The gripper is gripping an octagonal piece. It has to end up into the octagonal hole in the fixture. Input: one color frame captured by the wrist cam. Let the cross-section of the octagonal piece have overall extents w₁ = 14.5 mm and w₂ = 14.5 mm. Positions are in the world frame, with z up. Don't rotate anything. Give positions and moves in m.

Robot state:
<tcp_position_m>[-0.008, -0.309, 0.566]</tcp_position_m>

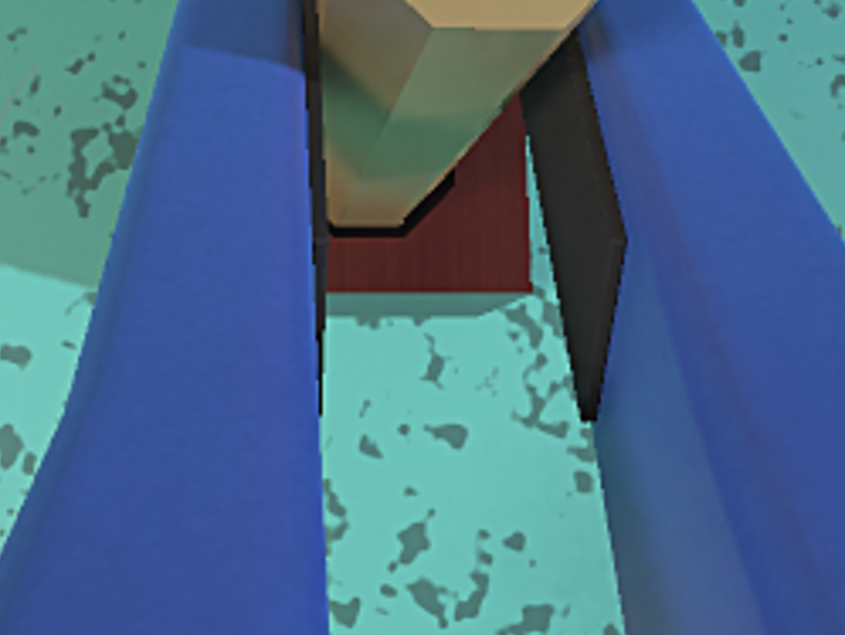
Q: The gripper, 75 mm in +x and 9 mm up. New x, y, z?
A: [0.067, -0.309, 0.575]
